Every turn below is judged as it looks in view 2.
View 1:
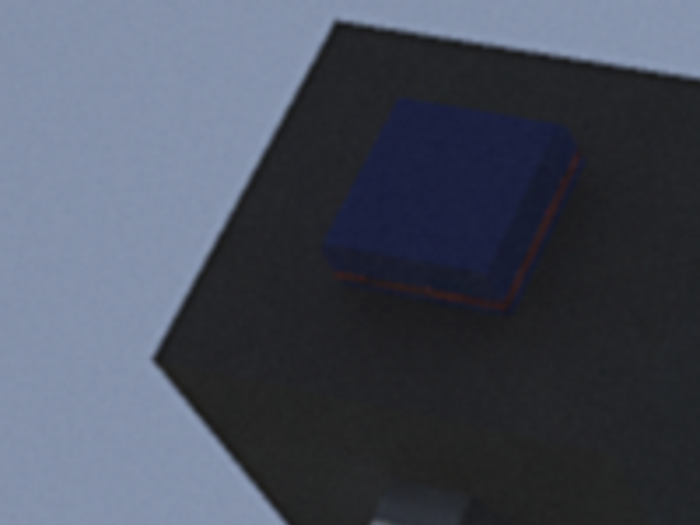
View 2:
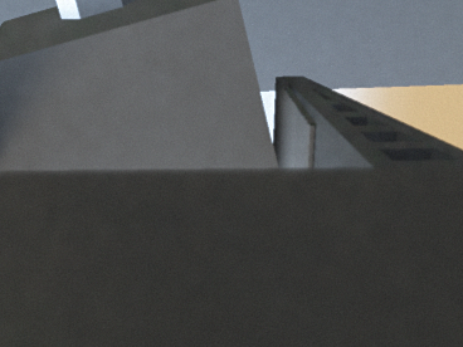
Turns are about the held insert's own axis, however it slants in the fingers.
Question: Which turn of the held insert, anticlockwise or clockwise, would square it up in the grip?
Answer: clockwise
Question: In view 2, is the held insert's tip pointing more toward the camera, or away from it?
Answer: away
